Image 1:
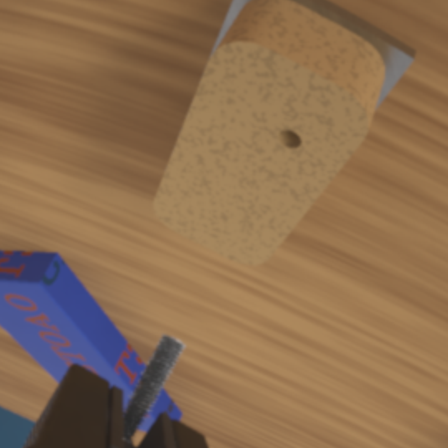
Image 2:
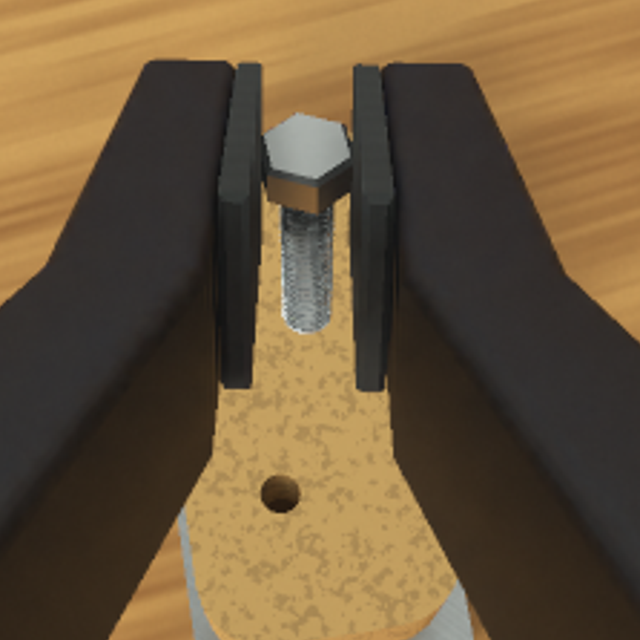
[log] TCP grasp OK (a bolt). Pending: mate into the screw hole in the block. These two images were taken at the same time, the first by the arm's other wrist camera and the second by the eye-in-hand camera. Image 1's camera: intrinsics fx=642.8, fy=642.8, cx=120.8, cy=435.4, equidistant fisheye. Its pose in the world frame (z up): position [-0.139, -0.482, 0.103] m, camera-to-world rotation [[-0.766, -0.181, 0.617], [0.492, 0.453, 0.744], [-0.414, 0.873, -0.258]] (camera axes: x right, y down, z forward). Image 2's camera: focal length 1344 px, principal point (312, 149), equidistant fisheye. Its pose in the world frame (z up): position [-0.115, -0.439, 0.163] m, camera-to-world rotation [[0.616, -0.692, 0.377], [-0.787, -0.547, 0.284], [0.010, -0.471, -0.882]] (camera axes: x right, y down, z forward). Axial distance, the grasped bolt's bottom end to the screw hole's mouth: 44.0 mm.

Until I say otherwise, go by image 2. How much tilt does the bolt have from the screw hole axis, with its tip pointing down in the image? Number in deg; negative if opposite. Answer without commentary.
15
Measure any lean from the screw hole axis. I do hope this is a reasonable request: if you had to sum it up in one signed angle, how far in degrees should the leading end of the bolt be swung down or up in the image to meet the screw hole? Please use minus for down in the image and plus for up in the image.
+15°
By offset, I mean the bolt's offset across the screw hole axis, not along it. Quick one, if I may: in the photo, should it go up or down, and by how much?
Down, 4 mm
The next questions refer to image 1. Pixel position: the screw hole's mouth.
(289, 139)
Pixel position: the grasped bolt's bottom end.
(174, 339)
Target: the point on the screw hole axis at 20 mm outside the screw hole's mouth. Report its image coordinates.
(254, 219)
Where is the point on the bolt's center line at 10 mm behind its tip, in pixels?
(142, 399)
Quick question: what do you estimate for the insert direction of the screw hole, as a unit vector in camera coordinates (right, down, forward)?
[0.41, -0.87, 0.26]
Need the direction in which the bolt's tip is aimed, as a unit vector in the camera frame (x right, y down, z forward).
[0.47, -0.88, 0.00]
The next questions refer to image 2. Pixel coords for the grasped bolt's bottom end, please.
(307, 315)
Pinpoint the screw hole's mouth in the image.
(280, 493)
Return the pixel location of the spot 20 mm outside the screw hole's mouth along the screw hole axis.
(277, 444)
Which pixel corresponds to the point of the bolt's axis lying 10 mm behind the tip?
(307, 234)
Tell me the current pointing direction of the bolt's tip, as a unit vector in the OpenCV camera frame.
[0.00, 0.68, 0.73]
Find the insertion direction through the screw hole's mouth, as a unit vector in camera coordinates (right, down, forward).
[-0.01, 0.47, 0.88]
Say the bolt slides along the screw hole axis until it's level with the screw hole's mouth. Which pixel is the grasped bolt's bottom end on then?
(304, 459)
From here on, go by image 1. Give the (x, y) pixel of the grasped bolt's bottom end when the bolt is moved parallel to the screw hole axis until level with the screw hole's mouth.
(266, 142)
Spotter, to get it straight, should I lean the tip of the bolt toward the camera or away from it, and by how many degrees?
Away from the camera, 15°
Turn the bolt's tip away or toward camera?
away
